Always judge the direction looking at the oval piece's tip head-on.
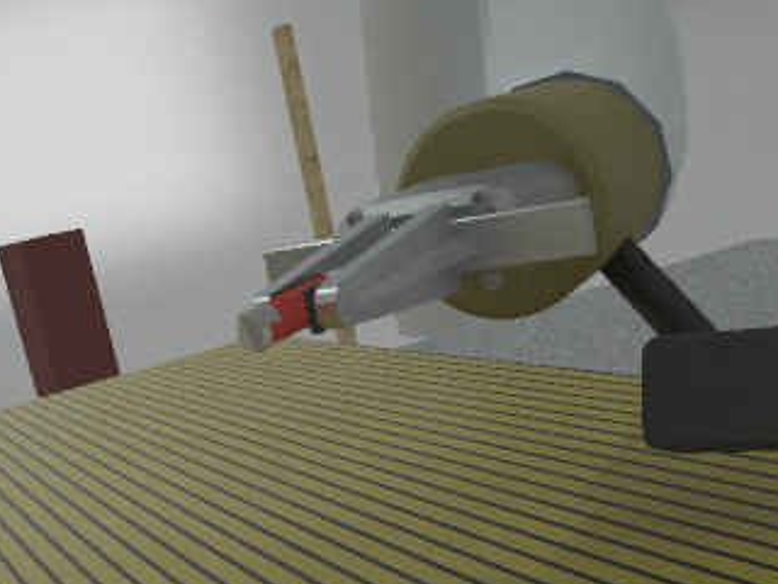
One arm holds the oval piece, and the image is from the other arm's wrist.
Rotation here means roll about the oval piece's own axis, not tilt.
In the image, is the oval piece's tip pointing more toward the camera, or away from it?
toward

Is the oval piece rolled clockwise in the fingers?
no

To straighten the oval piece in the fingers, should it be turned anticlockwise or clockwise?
clockwise
